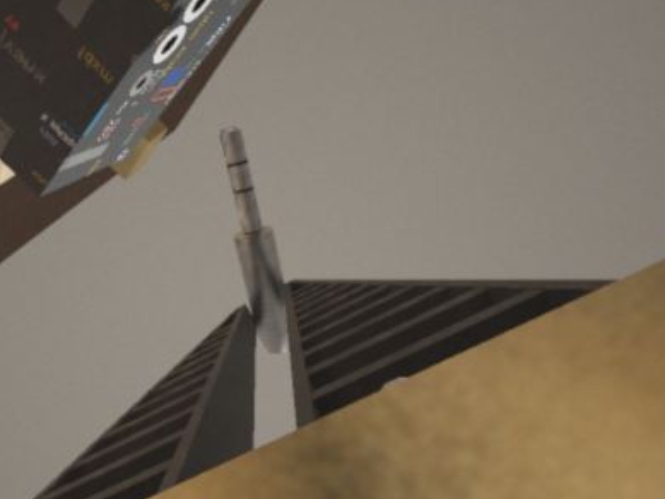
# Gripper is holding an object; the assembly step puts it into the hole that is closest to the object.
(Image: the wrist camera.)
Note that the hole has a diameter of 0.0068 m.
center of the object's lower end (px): (229, 127)
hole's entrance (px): (169, 44)
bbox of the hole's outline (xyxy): [160, 34, 178, 54]
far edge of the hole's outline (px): (171, 47)
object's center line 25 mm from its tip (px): (249, 216)
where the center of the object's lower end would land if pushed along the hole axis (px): (160, 51)
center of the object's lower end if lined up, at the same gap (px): (237, 120)
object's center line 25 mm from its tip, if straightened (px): (290, 195)
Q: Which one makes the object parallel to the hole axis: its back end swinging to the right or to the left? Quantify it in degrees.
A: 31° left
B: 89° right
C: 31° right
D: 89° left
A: C
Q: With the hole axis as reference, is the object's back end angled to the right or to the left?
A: left
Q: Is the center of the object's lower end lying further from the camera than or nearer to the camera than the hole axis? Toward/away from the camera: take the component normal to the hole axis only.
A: nearer
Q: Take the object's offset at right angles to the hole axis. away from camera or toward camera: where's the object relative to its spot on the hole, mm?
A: toward camera, 2.7 mm
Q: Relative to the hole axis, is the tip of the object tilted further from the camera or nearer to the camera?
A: nearer
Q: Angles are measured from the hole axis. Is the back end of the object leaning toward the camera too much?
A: No
